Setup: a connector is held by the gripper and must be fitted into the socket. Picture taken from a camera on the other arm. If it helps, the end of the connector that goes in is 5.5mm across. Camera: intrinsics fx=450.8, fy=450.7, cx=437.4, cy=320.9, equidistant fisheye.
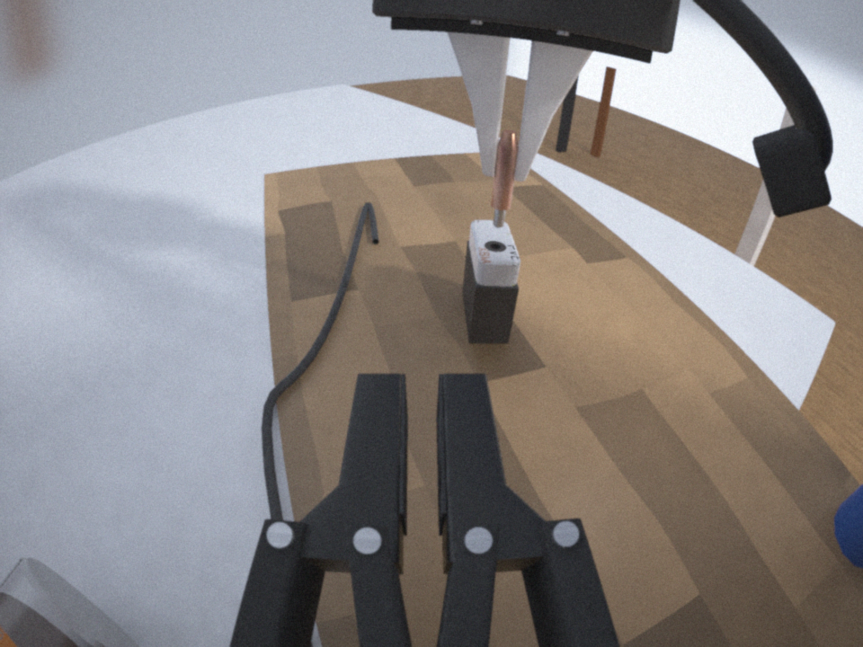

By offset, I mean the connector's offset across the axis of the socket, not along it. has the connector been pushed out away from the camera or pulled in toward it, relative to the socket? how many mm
pulled in toward the camera, 4 mm
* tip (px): (498, 226)
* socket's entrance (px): (495, 246)
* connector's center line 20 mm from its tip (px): (502, 189)
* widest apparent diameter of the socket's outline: 11 px
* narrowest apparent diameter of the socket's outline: 5 px
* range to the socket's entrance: 23.5 cm
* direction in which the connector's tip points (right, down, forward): [-0.05, 0.77, 0.64]
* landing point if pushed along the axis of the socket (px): (494, 250)
